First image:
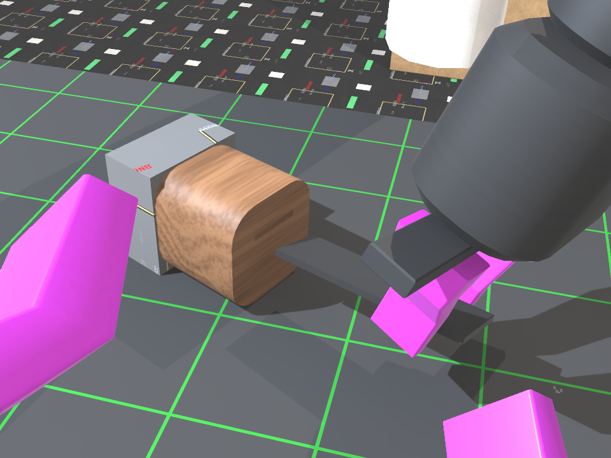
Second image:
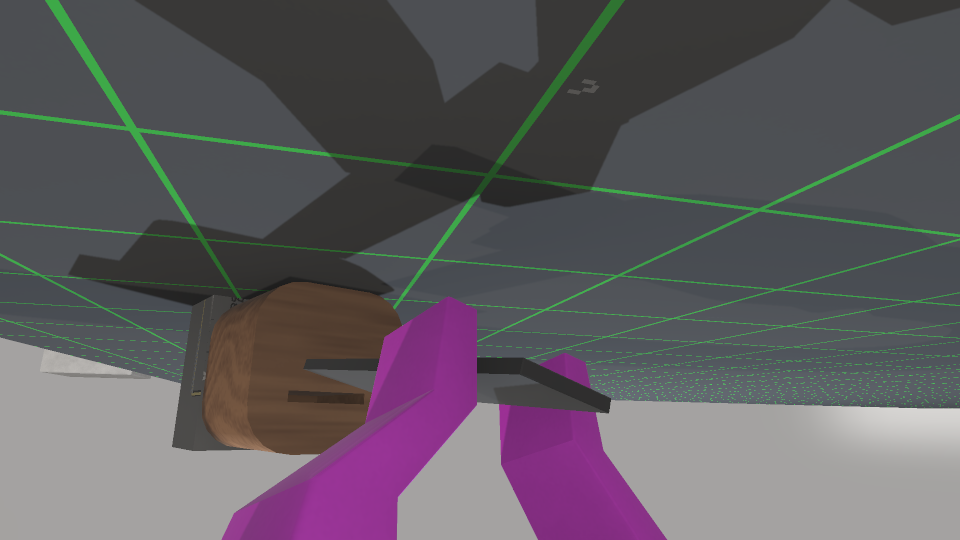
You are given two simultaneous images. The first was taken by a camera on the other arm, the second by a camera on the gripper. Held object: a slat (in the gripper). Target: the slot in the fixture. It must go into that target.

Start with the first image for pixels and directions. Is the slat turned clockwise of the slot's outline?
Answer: Yes.
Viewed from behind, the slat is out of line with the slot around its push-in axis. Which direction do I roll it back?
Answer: Counterclockwise
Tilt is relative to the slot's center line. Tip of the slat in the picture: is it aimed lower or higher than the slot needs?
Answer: lower
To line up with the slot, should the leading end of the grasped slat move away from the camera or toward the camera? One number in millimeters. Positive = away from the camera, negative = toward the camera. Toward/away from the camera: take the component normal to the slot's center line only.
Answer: -4.0
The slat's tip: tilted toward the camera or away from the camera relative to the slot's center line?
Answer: Away
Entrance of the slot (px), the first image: x=274, y=225
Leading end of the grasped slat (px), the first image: x=294, y=244
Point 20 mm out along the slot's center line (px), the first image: x=316, y=247
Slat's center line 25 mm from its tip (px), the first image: x=348, y=269
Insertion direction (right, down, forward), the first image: [-0.78, -0.39, 0.48]
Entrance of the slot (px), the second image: x=327, y=397
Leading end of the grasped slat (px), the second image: x=342, y=377
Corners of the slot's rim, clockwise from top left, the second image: x=288, y=390, x=364, y=393, x=363, y=404, x=287, y=401
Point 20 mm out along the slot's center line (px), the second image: x=364, y=396
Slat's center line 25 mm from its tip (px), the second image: x=394, y=379
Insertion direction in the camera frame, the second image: [-0.64, 0.19, 0.75]
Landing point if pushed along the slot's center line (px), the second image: x=326, y=378
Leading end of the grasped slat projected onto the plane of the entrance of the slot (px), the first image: x=275, y=234
